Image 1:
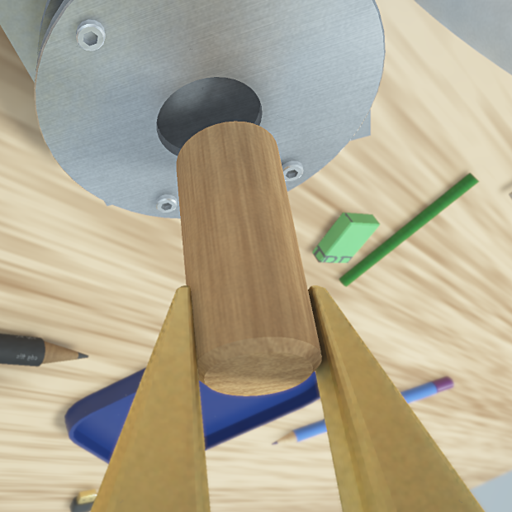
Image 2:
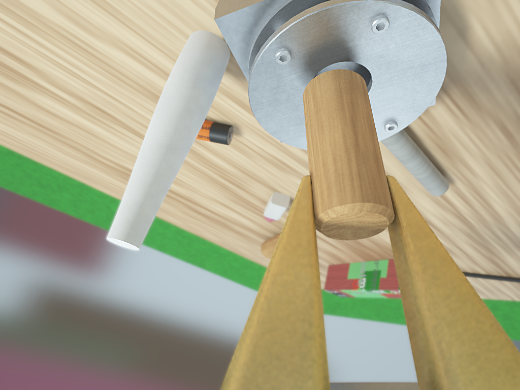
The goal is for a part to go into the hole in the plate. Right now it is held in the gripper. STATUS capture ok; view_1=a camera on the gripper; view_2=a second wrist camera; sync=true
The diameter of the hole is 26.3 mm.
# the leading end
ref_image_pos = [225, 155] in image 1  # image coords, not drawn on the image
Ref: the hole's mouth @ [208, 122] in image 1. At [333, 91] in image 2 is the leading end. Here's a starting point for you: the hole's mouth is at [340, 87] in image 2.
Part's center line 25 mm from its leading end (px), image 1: [237, 234]
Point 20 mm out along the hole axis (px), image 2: [346, 123]
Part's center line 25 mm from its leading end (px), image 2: [341, 139]
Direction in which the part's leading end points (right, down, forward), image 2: [0.00, -0.87, 0.50]
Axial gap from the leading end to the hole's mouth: 7.0 mm
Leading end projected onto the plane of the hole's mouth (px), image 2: [332, 79]
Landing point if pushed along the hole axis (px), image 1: [222, 136]
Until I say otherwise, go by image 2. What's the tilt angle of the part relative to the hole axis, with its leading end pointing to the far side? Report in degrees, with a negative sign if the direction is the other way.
0
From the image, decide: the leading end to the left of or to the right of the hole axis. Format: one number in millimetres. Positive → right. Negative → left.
-2.8
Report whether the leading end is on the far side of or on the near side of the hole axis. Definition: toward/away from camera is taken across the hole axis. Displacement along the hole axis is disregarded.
Near side
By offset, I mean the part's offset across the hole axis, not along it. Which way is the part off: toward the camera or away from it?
Toward the camera, 5.6 mm.
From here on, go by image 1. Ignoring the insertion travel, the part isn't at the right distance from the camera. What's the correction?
Bring it closer to the camera.
